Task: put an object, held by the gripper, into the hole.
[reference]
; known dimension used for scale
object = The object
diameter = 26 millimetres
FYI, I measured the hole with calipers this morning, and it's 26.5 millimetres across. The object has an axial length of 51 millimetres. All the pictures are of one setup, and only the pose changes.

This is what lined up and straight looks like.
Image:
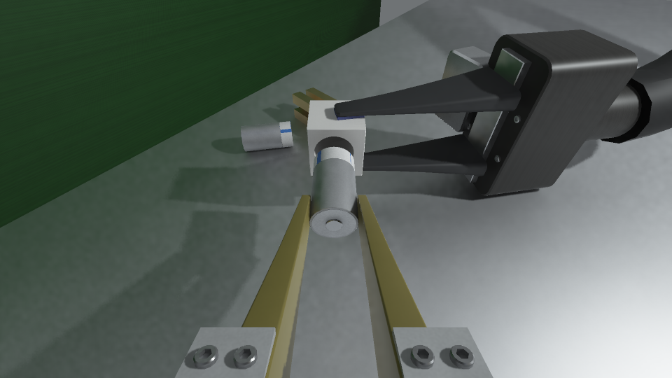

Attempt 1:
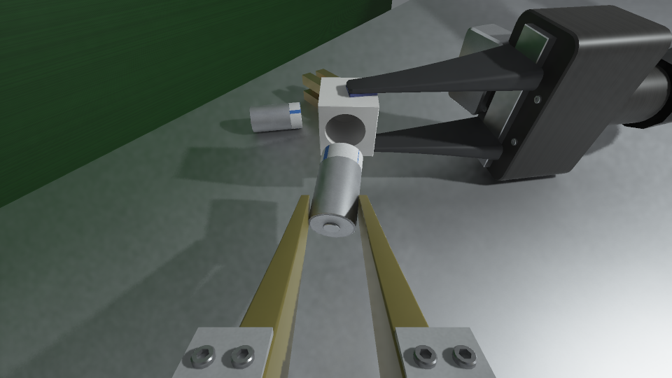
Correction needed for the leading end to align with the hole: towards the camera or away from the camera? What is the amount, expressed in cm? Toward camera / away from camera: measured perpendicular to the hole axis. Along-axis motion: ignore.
0.72 cm towards

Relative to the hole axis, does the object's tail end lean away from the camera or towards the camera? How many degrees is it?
7° away

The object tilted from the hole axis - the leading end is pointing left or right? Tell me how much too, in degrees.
6° right
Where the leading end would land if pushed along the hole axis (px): [342, 140]
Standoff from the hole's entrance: 1.67 cm
